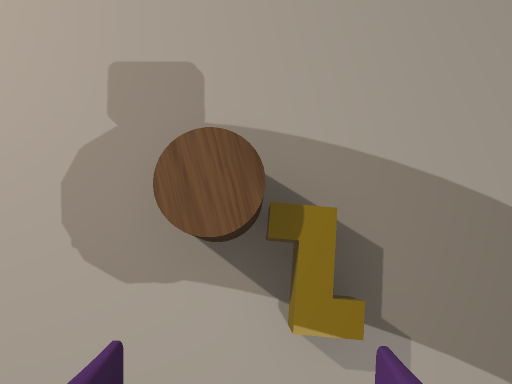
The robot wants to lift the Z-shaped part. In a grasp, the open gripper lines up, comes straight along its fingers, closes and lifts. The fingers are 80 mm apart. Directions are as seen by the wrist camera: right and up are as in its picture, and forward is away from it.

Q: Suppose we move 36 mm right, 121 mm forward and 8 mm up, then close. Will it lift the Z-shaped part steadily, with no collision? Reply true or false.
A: true
